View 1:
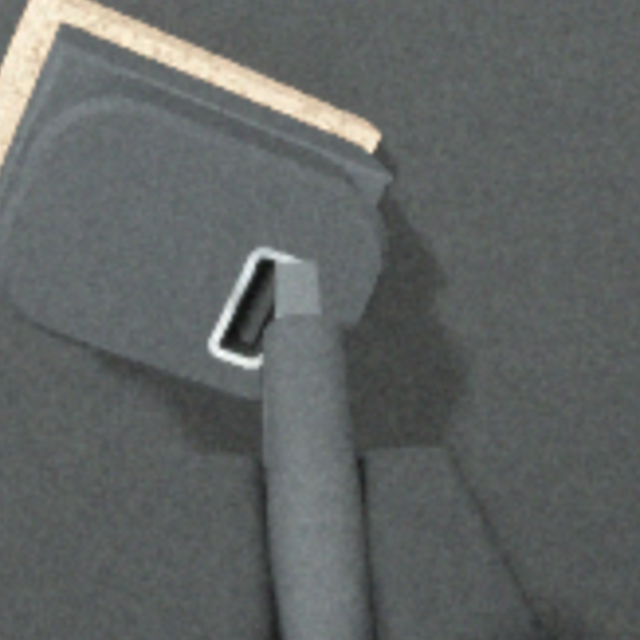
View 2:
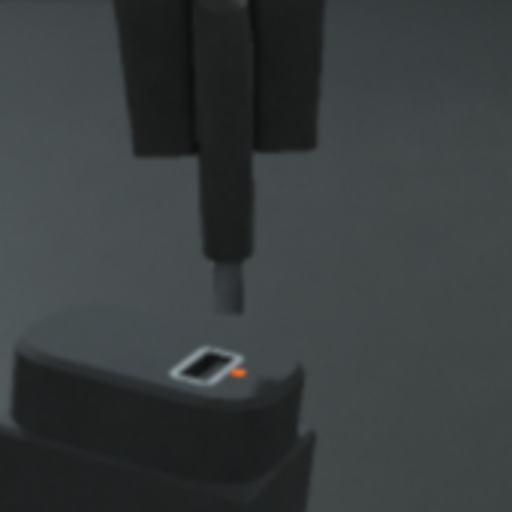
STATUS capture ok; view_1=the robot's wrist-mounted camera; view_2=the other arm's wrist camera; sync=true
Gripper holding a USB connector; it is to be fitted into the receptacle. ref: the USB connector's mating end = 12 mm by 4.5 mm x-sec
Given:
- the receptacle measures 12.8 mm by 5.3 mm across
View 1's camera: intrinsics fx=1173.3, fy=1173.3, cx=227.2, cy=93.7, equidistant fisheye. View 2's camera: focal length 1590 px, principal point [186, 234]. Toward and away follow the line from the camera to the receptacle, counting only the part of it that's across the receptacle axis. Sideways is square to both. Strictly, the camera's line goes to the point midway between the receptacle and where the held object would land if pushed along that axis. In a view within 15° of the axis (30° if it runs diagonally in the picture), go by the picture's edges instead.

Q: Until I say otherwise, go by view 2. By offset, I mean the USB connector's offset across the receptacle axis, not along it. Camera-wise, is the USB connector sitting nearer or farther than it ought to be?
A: farther
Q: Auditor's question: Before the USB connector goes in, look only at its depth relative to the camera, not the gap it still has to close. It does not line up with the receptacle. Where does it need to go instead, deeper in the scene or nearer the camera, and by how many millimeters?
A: Nearer the camera, 5.3 mm
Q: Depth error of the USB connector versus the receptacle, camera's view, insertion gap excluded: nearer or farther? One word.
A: farther
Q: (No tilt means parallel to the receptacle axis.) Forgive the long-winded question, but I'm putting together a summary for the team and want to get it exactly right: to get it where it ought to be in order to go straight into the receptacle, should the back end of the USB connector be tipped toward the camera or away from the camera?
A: Away
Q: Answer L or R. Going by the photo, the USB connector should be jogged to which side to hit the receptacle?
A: L
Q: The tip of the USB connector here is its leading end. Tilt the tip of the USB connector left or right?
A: Left
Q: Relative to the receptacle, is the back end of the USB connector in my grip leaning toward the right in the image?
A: No
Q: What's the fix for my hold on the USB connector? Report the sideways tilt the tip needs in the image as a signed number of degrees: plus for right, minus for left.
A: -6°
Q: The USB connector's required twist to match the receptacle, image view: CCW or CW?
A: CW
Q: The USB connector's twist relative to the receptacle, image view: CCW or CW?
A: CCW
